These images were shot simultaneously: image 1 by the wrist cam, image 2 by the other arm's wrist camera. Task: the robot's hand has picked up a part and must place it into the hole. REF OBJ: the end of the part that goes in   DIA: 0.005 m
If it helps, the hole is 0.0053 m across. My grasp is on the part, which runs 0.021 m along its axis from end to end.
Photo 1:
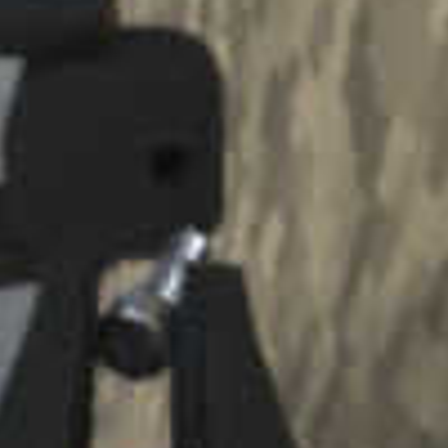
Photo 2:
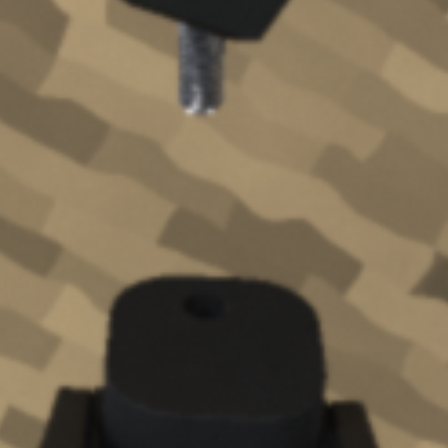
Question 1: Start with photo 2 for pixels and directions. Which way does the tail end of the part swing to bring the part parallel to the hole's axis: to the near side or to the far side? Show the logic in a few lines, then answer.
If it were straight, the part would be seen about 65° from end-on
It's seen about 51° from end-on
Its tail end leans 65 - 51 = 14° to the near side, so its leading end points to the far side
Final answer: far side
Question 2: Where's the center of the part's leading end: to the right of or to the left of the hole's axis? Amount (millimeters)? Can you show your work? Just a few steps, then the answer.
Leading end at (200, 101), hole at (205, 305)
Gap along the axis ≈ 24.6 mm
Pushed straight in, it lands at (189, 290)
Its miss has a component of 17.0 px left
Scale that way ≈ 8.52 px/mm
Offset = 17.0 / 8.52 = 2.0 mm
Final answer: 2.0 mm left
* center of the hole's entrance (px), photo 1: (170, 165)
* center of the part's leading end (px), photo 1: (191, 251)
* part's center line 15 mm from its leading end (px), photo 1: (148, 319)
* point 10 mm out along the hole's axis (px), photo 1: (167, 203)
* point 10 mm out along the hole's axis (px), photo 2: (210, 232)
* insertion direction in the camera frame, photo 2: [-0.01, 0.80, 0.61]
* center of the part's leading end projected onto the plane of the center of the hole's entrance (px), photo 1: (195, 151)
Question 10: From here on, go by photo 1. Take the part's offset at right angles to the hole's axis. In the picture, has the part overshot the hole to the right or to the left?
It has overshot to the right.
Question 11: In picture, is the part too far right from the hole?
Yes
